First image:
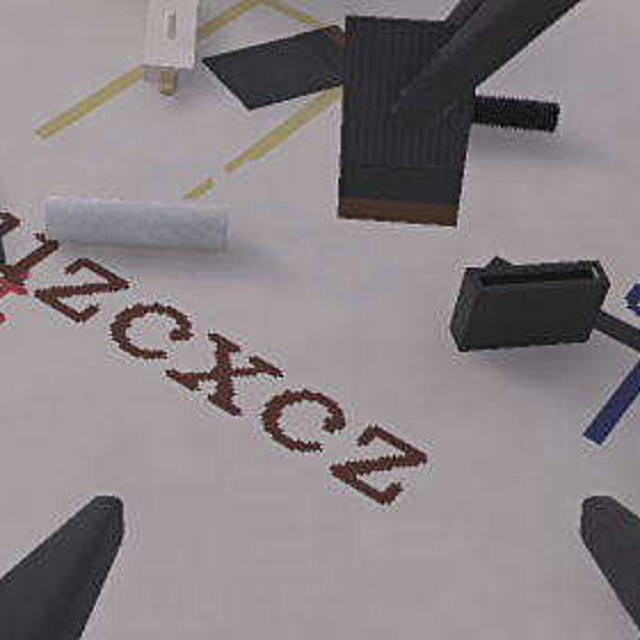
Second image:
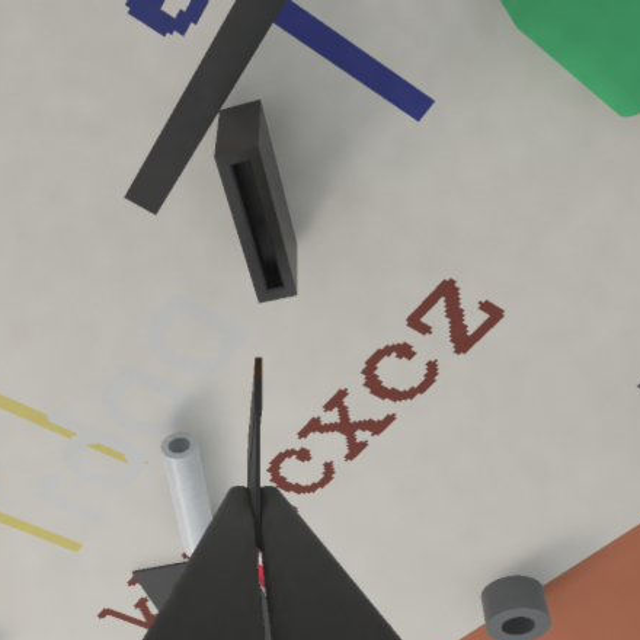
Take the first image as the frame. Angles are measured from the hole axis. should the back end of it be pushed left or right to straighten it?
right

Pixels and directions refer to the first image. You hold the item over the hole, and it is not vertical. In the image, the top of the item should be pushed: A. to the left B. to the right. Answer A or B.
B

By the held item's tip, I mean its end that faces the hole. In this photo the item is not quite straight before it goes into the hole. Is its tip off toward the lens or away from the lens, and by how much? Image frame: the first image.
Away from the lens, 2°

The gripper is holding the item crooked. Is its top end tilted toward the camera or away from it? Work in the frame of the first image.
toward

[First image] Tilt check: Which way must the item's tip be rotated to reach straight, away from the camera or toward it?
The tip must be rotated 2° toward the camera.

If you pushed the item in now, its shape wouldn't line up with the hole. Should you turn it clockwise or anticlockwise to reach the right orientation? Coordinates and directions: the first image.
Turn it anticlockwise.

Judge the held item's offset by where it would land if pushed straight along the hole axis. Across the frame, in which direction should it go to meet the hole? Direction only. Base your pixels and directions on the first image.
right

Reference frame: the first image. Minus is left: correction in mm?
23.8 mm

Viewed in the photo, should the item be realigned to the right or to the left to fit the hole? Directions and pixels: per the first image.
Right

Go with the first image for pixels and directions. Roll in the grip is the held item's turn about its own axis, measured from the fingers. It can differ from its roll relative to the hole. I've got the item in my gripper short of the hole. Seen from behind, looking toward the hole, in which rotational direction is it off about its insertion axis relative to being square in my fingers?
Clockwise

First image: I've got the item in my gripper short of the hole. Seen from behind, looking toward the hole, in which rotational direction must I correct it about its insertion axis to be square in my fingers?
Counter-clockwise

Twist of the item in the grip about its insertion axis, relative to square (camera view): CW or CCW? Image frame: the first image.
CW
